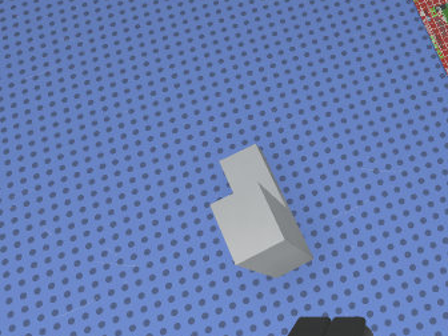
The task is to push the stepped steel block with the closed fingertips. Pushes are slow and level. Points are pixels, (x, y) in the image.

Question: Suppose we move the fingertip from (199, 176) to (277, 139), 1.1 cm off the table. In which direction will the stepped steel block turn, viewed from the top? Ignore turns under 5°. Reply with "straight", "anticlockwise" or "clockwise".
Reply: clockwise
